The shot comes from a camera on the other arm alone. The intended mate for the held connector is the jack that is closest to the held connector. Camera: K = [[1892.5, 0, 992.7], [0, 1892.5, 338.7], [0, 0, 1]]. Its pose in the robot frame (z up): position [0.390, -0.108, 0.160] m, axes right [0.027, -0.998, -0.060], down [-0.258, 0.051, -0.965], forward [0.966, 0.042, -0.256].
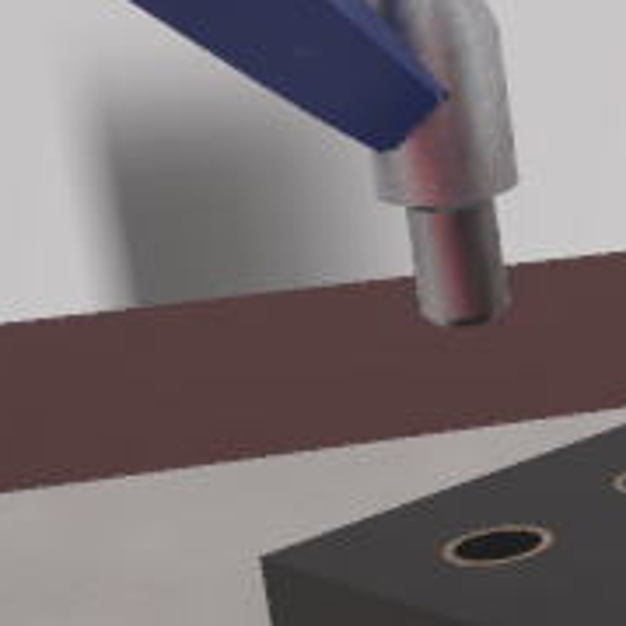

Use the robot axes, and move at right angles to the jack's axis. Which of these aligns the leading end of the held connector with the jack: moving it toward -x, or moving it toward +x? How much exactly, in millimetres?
0 mm
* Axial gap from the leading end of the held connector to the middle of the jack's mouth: 25 mm

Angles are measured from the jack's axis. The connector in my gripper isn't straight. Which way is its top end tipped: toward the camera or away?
Toward the camera.

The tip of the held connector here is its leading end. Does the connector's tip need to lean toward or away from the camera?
It needs to lean toward the camera.
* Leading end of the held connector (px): (466, 317)
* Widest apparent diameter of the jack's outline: 92 px
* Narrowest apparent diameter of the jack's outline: 29 px

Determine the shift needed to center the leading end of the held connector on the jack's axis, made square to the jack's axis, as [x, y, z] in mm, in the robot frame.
[0.1, 0.0, 0.0]

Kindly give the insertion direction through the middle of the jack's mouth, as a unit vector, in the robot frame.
[0.00, 0.00, -1.00]
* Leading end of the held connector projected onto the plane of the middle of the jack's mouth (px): (497, 545)
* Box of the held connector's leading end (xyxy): [436, 308, 497, 327]
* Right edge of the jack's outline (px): (543, 538)
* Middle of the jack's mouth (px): (498, 545)
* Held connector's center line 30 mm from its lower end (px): (425, 32)
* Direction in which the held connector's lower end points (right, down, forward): [0.04, 0.94, 0.33]
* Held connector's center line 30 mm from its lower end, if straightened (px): (427, 28)
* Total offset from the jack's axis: 0 mm
